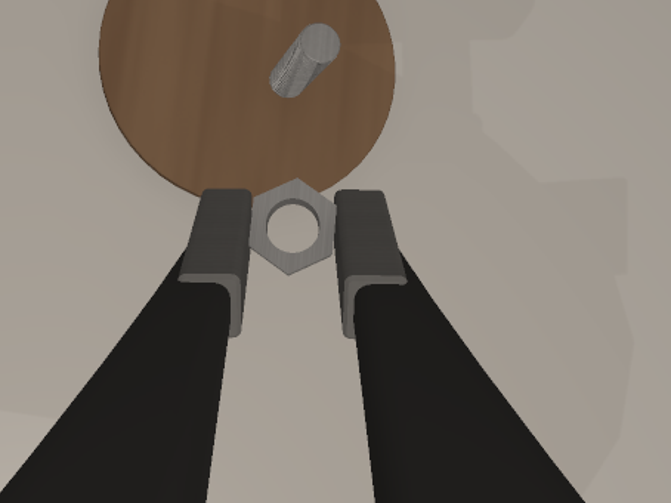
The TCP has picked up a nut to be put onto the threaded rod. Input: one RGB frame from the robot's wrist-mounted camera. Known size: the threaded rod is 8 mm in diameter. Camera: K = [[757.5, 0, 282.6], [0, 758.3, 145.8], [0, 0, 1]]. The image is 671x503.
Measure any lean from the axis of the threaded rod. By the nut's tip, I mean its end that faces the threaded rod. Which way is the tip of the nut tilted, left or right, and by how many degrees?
Right, 15 degrees
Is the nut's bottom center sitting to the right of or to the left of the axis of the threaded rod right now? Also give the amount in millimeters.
left, 7 mm
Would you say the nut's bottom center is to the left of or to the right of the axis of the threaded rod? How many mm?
left, 7 mm
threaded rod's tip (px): [320, 42]
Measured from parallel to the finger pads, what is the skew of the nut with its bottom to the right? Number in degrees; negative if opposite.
0
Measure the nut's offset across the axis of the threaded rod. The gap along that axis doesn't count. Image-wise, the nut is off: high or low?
Low
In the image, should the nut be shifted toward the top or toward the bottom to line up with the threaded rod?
Toward the top
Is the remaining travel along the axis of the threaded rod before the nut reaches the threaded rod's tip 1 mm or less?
no
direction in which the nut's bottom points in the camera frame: [0.01, 0.21, 0.98]
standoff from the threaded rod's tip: 8 mm
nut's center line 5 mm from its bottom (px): [292, 226]
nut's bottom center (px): [292, 229]
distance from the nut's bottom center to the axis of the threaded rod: 36 mm
